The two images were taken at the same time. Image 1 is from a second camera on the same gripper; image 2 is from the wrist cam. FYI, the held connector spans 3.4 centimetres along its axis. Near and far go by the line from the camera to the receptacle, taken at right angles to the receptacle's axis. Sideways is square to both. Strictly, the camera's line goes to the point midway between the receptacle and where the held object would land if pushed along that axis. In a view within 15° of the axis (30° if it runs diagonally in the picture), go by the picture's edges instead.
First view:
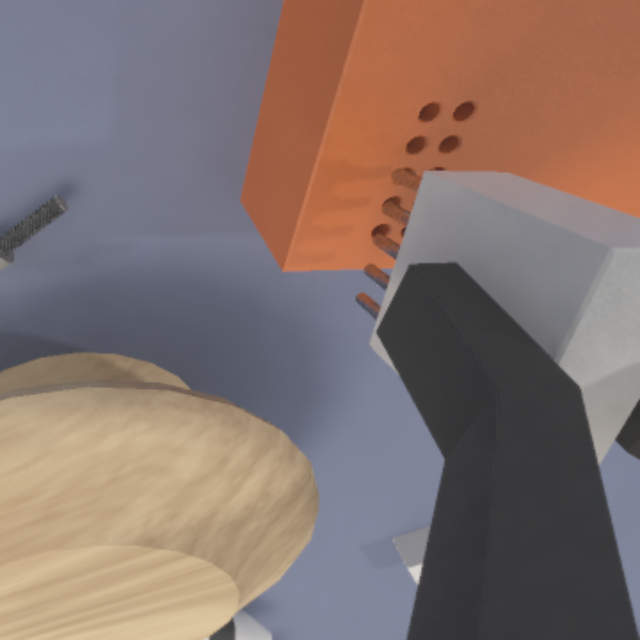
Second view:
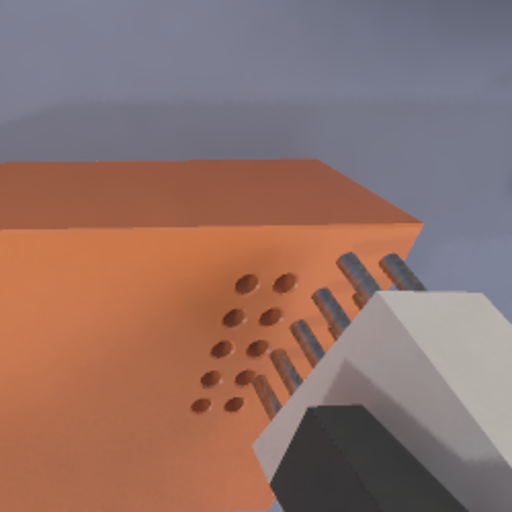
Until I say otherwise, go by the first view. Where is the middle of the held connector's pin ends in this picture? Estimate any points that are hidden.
x=394, y=239
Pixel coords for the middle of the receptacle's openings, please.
x=420, y=176
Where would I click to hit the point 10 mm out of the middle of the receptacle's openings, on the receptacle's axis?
x=460, y=210
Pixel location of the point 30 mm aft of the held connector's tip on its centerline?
x=567, y=350
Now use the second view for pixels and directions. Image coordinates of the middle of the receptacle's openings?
x=240, y=350
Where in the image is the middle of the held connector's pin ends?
x=317, y=325
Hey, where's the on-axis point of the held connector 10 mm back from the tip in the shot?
x=355, y=386
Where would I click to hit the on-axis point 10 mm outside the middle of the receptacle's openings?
x=275, y=394
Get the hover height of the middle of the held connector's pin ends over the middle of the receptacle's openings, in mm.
5.9 mm
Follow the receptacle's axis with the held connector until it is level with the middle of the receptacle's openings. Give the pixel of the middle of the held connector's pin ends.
x=292, y=302
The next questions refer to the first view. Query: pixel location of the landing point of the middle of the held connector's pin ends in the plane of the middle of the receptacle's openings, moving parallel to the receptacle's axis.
x=375, y=219
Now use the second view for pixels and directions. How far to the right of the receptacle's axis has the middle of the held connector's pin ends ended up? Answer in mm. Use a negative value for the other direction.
8.7
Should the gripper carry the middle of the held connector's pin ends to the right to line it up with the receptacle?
No
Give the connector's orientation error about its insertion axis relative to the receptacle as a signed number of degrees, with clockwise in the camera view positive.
2.5°
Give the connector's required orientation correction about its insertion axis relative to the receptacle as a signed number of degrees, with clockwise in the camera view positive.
-2.5°
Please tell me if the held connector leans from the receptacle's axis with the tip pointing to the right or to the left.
Right
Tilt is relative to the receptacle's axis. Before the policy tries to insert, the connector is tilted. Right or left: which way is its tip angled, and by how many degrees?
Right, 9.0 degrees
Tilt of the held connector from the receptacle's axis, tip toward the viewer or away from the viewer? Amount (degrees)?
Toward, 7.6°
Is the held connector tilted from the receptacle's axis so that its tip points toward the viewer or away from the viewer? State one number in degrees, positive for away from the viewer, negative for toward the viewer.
-7.6
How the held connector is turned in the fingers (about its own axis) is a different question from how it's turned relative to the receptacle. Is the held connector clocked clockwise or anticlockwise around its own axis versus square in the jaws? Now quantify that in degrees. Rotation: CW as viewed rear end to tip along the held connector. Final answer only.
Clockwise, 2.4°
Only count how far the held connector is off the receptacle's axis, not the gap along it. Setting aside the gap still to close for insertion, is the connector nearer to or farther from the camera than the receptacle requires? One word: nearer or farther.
nearer
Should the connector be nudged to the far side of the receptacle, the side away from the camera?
Yes
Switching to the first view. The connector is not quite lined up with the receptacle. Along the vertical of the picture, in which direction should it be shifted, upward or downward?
Upward
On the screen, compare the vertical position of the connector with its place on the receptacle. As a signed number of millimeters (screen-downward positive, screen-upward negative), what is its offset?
+8.7 mm
